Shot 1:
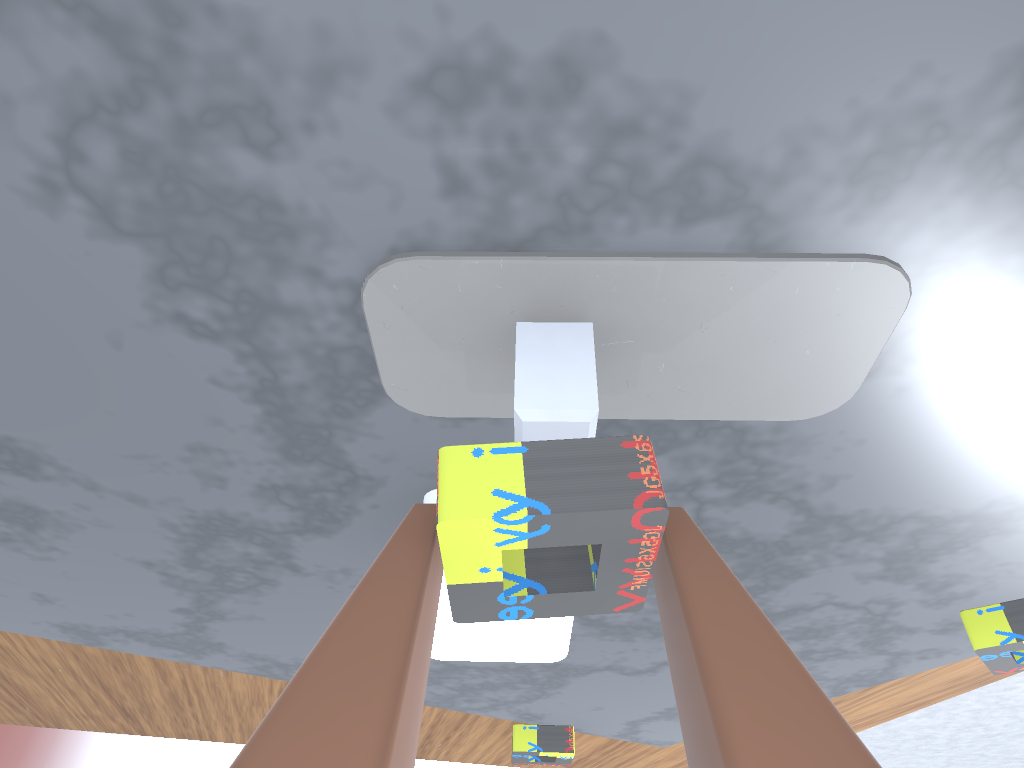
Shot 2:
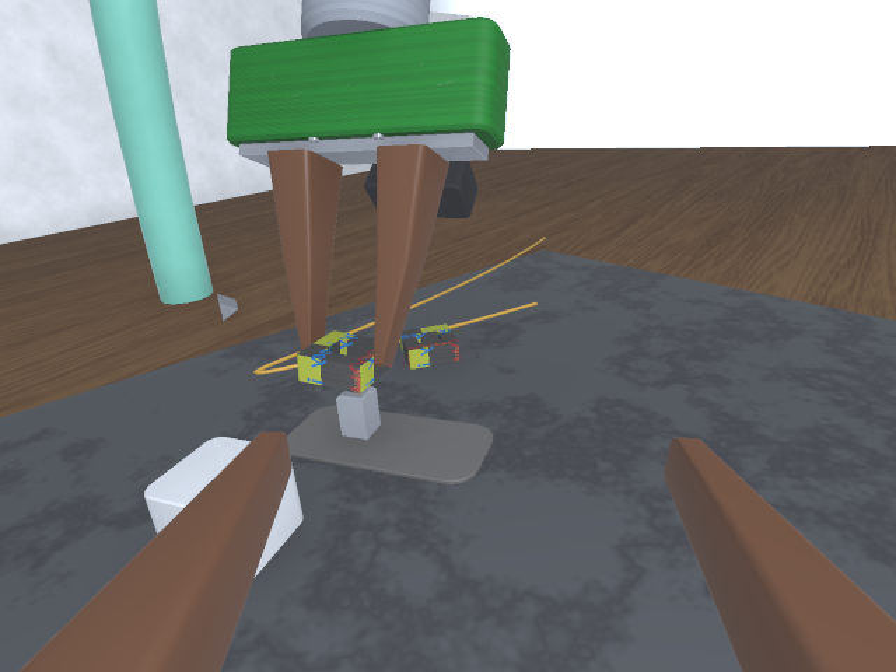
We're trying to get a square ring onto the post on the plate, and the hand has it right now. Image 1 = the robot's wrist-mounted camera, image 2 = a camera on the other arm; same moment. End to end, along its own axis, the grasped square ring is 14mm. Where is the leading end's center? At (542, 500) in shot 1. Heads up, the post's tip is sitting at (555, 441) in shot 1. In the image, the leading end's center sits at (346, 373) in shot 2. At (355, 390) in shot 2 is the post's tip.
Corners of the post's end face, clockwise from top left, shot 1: (522, 421), (590, 422), (585, 459), (522, 458)
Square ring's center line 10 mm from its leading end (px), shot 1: (548, 550)
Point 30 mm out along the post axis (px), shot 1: (558, 599)
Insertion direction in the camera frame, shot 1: [0.02, -0.77, 0.64]
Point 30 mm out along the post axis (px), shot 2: (347, 336)
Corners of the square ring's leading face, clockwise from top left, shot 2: (297, 380), (334, 355), (392, 366), (360, 394)
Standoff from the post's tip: 10.9 mm
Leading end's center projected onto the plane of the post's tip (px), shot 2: (349, 392)
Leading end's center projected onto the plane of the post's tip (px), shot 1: (542, 448)
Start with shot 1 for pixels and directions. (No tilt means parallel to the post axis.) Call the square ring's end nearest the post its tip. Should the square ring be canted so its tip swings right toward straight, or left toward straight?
Right
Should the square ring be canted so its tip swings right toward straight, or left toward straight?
Right
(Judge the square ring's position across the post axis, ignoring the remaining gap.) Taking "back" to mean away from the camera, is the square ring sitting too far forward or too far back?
too far back
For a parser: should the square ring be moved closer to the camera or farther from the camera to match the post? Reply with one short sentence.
It should be moved closer to the camera.
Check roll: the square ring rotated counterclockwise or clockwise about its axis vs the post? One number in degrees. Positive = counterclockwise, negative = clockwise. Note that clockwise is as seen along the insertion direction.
0
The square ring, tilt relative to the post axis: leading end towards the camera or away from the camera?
Away
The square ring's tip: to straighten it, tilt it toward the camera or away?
Toward, by 3°.
